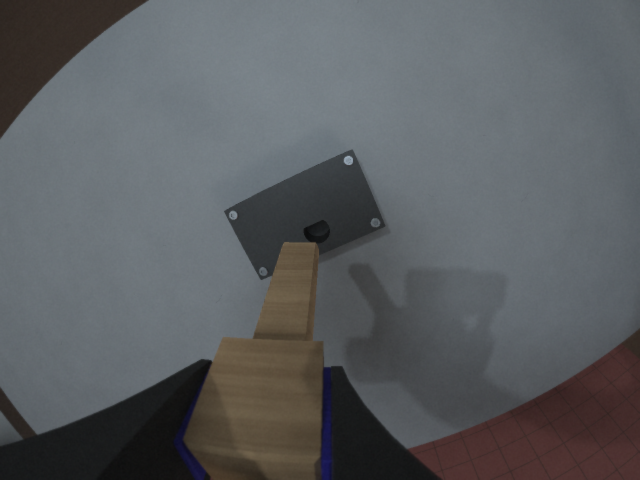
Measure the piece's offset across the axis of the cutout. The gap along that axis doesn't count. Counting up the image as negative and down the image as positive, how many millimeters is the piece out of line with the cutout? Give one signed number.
-8.5 mm
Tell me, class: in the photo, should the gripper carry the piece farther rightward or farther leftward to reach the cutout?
It should carry it farther rightward.
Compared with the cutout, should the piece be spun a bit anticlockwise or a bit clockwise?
anticlockwise
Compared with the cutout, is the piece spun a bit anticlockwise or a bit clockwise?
clockwise
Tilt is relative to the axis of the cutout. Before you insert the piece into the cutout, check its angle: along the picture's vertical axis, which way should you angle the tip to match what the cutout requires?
Down
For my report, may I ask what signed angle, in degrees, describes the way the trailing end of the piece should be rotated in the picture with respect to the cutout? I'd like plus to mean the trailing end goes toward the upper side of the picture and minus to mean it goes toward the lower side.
+8°
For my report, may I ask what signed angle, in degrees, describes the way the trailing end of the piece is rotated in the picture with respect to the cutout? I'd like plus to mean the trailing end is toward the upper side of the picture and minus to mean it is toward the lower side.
-8°
